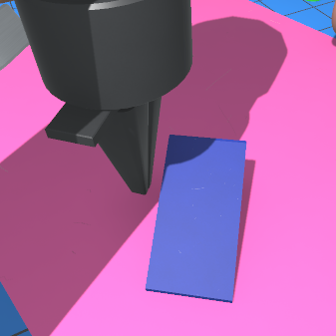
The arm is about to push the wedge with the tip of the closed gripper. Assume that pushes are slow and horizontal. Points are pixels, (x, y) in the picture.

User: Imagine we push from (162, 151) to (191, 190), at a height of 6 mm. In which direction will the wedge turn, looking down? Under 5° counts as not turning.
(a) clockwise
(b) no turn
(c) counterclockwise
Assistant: b
